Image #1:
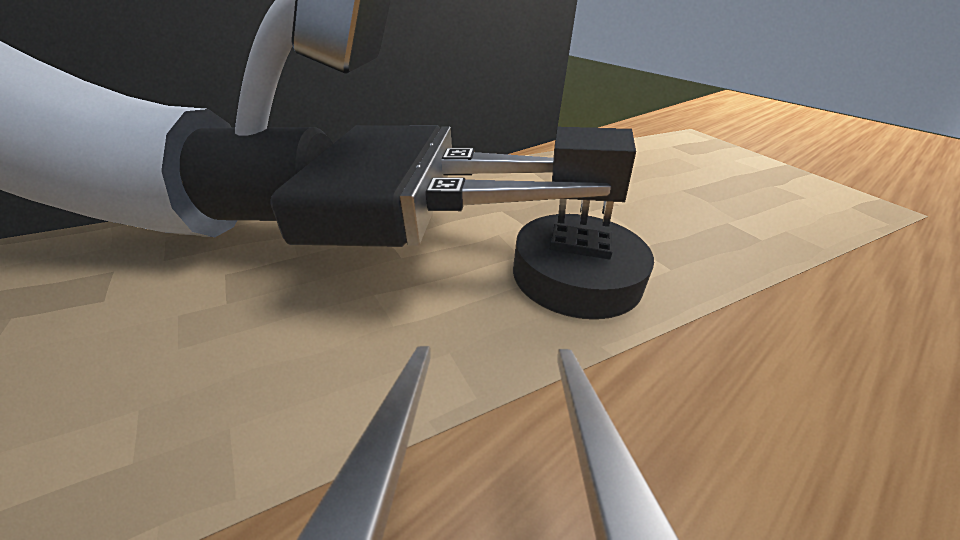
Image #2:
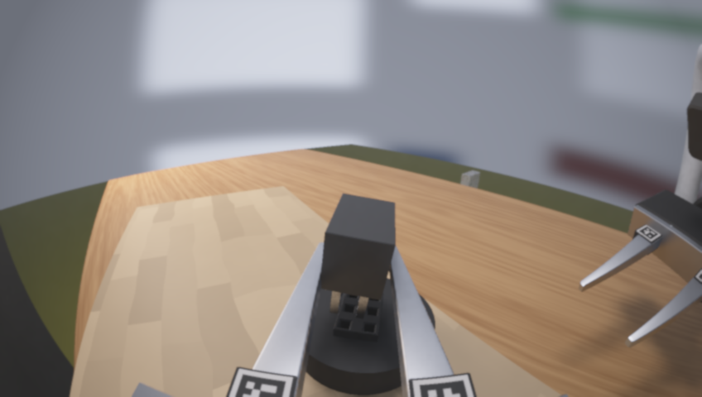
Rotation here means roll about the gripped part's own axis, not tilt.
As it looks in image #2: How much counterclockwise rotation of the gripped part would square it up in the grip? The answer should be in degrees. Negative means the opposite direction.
6

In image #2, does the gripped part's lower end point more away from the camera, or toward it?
Away

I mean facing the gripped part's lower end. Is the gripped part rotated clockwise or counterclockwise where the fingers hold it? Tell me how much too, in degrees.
6° counterclockwise
